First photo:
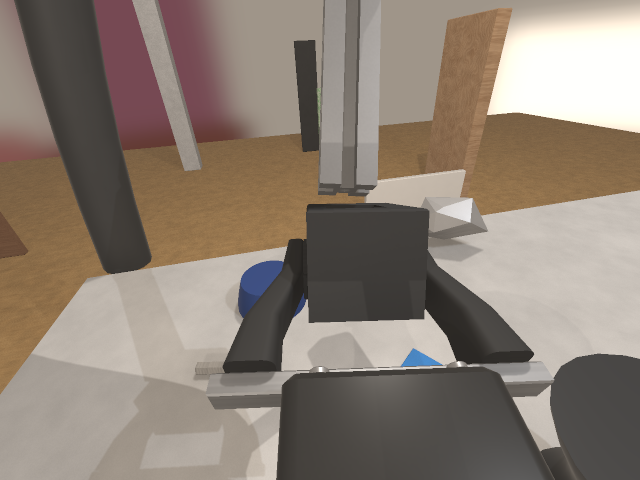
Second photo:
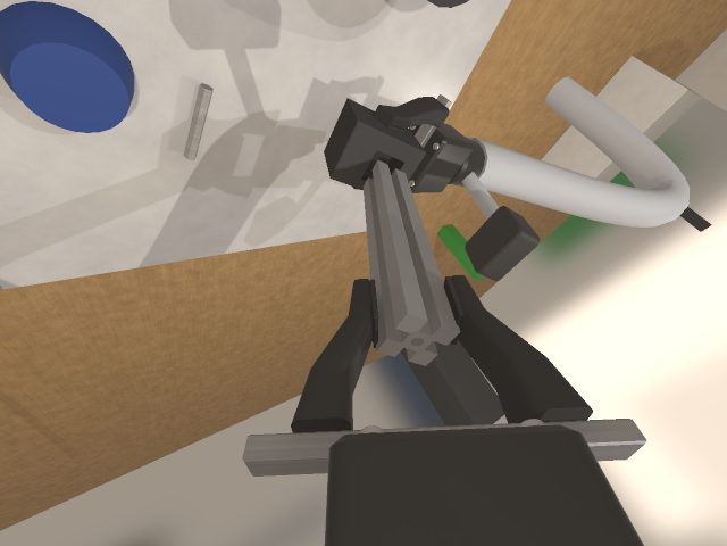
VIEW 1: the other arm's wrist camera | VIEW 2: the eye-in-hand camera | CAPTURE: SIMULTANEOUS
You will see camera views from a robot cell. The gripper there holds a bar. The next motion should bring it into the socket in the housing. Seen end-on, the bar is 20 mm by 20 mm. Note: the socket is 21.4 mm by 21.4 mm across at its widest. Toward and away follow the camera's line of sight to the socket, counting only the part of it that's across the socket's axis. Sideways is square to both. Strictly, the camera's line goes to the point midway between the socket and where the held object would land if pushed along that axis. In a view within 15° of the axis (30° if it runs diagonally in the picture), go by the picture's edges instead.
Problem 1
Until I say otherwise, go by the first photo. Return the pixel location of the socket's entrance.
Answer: [352, 206]
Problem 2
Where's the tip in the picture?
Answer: [345, 190]
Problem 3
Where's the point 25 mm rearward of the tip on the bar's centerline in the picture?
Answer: [346, 126]
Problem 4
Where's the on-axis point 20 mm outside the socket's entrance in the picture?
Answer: [352, 152]
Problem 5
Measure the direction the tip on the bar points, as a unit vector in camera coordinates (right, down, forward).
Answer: [-0.03, 1.00, -0.04]
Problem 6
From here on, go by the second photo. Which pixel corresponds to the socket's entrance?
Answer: [382, 170]
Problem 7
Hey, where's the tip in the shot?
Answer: [383, 180]
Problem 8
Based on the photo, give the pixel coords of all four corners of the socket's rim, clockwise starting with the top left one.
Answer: [377, 150], [405, 162], [388, 189], [361, 179]
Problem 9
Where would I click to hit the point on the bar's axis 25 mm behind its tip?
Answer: [387, 197]
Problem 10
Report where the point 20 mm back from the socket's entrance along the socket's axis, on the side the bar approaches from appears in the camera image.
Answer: [390, 187]
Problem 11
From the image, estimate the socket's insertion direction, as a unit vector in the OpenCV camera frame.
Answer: [-0.20, -0.72, 0.67]
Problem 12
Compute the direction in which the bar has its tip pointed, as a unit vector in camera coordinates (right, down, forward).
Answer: [-0.03, -0.63, 0.78]
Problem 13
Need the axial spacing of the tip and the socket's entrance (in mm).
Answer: 6.1 mm
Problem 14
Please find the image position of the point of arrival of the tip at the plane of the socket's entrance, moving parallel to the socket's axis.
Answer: [381, 175]
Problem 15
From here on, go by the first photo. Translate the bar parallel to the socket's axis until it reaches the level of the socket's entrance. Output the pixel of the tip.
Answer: [345, 206]
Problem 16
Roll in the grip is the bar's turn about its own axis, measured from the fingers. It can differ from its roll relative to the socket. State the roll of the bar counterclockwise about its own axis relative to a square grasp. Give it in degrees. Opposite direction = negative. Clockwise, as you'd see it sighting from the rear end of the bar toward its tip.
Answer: -28
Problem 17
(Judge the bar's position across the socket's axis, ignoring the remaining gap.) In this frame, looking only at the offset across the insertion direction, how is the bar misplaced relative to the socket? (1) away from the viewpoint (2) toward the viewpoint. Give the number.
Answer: 2
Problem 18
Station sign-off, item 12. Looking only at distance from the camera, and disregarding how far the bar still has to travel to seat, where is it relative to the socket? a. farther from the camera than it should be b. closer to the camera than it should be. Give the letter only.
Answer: b
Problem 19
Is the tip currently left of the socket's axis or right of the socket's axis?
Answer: Left
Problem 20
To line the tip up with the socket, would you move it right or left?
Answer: Right
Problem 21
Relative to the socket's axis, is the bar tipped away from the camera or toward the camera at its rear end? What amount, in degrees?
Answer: Away, 12°
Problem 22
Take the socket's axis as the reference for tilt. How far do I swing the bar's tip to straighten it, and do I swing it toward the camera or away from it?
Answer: 12°, away from the camera
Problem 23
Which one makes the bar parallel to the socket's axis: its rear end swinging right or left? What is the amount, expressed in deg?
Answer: Left, 1°
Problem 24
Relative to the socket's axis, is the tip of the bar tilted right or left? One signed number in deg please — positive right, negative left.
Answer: -1
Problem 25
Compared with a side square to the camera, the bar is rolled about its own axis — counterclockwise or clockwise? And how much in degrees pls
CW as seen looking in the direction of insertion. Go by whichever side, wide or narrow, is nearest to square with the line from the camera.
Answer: Counterclockwise, 7°
